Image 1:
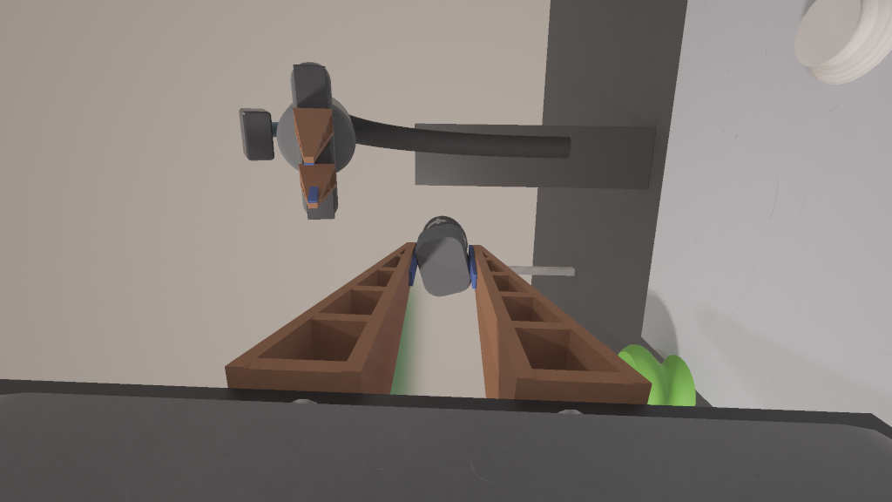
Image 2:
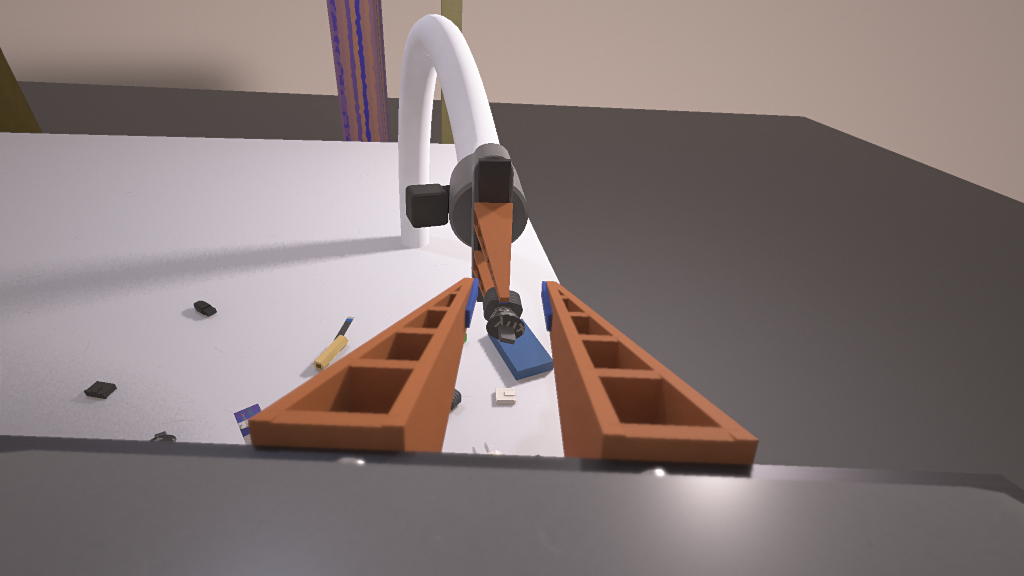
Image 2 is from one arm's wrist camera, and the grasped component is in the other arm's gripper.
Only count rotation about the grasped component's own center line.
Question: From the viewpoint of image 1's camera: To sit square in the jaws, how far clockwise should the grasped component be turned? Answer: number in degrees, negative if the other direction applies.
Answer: 17
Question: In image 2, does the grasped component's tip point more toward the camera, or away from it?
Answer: toward
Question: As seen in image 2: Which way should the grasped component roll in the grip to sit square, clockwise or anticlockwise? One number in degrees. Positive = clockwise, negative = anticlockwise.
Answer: -17
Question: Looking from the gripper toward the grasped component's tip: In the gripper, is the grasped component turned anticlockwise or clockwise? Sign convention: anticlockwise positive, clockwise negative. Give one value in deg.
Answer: 17
